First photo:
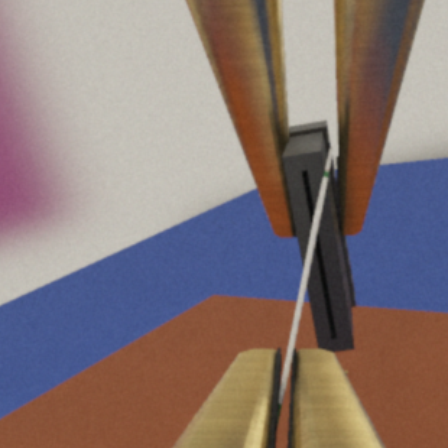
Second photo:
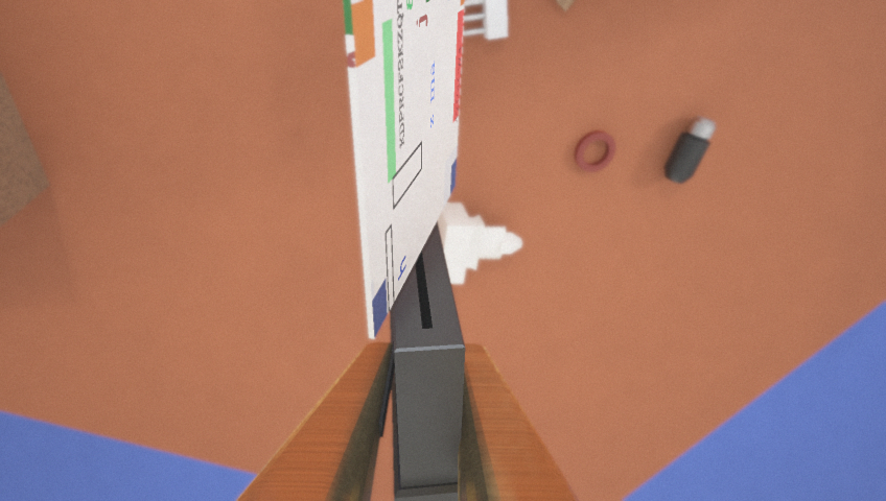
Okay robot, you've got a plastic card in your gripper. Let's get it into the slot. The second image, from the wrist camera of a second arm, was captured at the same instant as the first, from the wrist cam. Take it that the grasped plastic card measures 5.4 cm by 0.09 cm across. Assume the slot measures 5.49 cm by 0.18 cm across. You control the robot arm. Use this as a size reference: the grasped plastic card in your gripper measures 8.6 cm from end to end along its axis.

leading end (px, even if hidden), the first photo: (313, 239)
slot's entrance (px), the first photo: (319, 258)
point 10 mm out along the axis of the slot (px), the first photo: (319, 269)
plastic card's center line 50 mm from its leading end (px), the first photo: (301, 295)
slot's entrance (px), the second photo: (417, 246)
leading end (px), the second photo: (421, 245)
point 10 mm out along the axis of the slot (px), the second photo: (416, 204)
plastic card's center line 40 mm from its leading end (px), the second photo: (423, 25)
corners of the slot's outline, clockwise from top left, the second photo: (407, 196), (414, 196), (432, 326), (421, 326)
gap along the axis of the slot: 4.8 mm
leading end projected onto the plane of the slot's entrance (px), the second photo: (422, 265)
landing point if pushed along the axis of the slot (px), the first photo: (313, 234)
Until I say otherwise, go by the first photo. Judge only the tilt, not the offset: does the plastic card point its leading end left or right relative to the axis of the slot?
right
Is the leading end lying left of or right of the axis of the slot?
left
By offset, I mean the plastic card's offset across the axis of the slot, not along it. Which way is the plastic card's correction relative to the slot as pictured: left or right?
Right
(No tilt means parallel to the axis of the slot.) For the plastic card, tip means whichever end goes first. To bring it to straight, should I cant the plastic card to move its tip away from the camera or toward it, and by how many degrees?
Tip toward the camera, 4°
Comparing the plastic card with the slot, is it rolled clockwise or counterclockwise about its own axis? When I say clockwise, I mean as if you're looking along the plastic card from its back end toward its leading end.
clockwise
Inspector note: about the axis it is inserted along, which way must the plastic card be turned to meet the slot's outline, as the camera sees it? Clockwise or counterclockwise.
counterclockwise
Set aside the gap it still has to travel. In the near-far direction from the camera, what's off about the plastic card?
It's too near the camera.
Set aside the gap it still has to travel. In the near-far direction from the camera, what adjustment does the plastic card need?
Move it farther from the camera.
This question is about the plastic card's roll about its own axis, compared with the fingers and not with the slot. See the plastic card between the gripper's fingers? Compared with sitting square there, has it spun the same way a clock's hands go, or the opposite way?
It has spun the same way as a clock's hands, by 12°.
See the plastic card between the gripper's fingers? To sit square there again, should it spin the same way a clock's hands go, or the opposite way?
It should spin the opposite way to a clock's hands, by 12°.
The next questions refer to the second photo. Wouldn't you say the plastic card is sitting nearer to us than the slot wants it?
Yes
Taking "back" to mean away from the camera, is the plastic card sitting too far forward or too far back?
too far forward
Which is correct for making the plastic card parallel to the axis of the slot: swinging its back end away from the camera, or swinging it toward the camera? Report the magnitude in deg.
away, 4°
